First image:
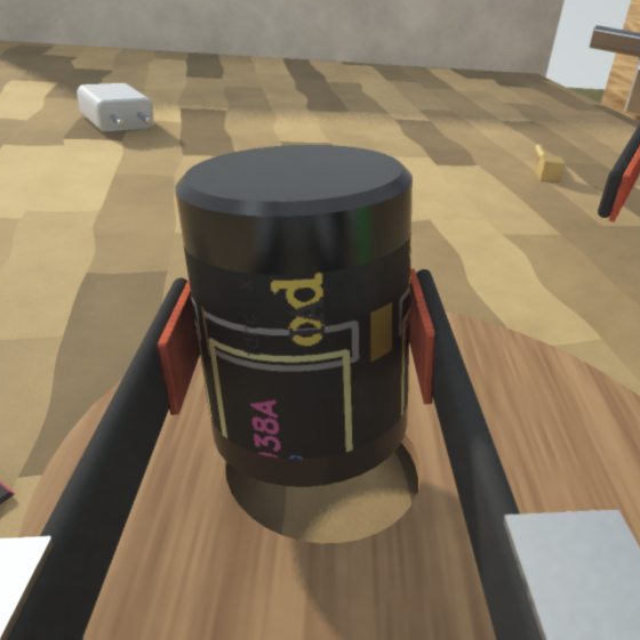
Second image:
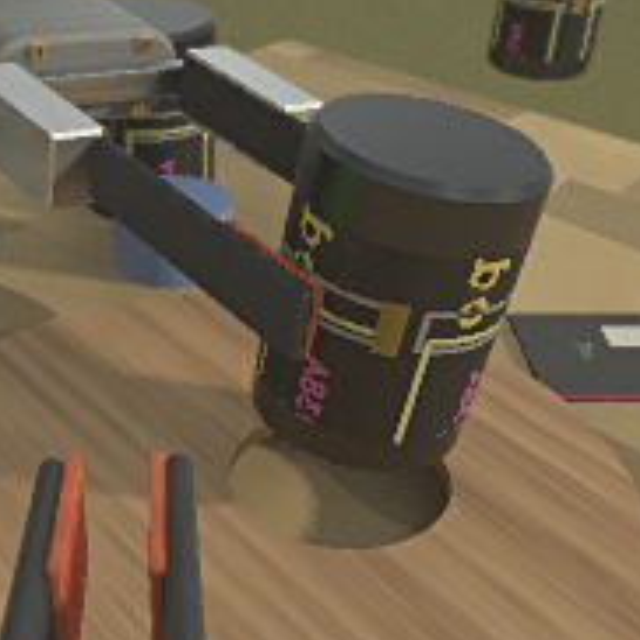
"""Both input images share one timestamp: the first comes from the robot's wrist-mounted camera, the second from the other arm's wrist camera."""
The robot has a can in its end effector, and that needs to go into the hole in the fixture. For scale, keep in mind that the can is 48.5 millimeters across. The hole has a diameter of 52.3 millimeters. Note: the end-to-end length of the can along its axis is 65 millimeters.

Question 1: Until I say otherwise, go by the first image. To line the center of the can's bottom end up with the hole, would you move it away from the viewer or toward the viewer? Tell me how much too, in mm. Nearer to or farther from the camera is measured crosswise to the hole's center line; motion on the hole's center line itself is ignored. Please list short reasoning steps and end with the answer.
The first image: lower end at [311, 424], hole at [324, 460]
The second image: lower end at [353, 412], hole at [339, 474]
Let g be the gap along the axis, d the offset away from the first image's camera, and s the offset to the right in the first image
s ≈ -4.2 mm
In the first image it looks 8.6 mm out along the axis: 0.7 g + 0.71 d + 0.01 s = 8.6
In the second image it looks 14.6 mm out along the axis: 0.79 g - 0.45 d - 0.42 s = 14.6
Solving: g = 14.8 mm, d = -2.5 mm
Answer: 2.5 mm away
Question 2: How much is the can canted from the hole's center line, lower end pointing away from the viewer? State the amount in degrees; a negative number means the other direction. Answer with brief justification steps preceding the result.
If it were straight, the can would be seen about 48° from end-on
It's seen about 52° from end-on
Its top leans 52 - 48 = 4° away from the viewer, so its lower end points toward the viewer
Answer: -4
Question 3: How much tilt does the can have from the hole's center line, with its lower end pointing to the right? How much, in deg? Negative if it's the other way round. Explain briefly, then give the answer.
Lower end at [311, 424]
50 mm back along its center line: [299, 239]
If it were straight, that would be at [325, 246]
The difference has a component of 27.0 px to the left
At about 4.67 px/mm, that's 27.0 / 4.67 = 5.8 mm
Its top leans asin(5.8 / 50) = 7° that way, so its lower end points to the right
Answer: 7
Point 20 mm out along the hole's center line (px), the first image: [329, 403]
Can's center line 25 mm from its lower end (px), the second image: [380, 318]
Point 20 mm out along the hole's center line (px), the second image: [347, 405]
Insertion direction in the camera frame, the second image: [-0.01, 0.77, 0.64]
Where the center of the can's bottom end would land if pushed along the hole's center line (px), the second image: [346, 463]
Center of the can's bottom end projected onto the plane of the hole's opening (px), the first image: [308, 466]
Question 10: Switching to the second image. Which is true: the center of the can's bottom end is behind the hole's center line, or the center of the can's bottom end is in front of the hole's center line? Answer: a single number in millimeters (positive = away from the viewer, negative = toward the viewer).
4.7
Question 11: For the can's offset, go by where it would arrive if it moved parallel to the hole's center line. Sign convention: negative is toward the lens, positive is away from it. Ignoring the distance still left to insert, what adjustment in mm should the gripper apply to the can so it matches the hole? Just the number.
-4.7
